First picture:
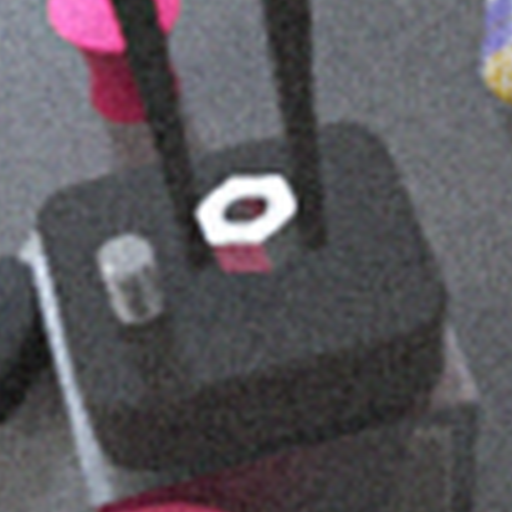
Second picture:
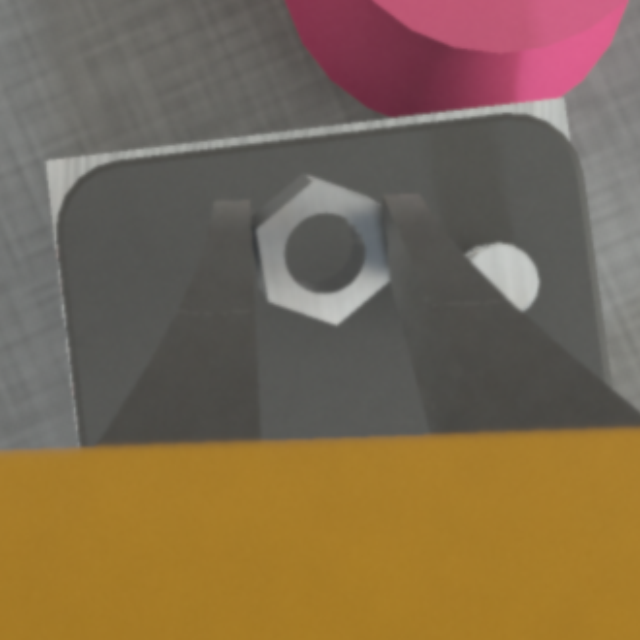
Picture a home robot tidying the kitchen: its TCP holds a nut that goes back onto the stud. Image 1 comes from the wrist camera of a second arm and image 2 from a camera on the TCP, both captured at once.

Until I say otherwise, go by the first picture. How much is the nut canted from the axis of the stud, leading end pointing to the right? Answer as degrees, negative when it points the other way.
8
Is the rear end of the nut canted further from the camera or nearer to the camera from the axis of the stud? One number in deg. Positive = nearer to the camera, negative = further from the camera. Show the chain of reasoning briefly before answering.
If it were straight, the nut would be seen about 39° from end-on
It's seen about 50° from end-on
Its rear end leans 50 - 39 = 11° further from the camera, so its leading end points nearer to the camera
=> -11
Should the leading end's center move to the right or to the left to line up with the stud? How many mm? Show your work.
Leading end at (257, 243), stud at (125, 254)
Gap along the axis ≈ 2.9 mm
Pushed straight on, it lands at (259, 255)
Its miss has a component of 130.8 px to the right
Scale that way ≈ 6.64 px/mm
Offset = 130.8 / 6.64 = 19.7 mm
=> left, 19.7 mm
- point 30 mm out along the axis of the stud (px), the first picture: (89, 116)
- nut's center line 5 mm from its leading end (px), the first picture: (248, 218)
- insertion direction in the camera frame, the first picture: [-0.02, 0.54, 0.84]
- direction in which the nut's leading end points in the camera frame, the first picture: [0.16, 0.65, 0.74]
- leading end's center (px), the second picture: (313, 242)
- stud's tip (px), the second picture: (501, 280)
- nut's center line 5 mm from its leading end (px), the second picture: (322, 250)
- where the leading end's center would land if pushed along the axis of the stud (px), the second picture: (312, 243)
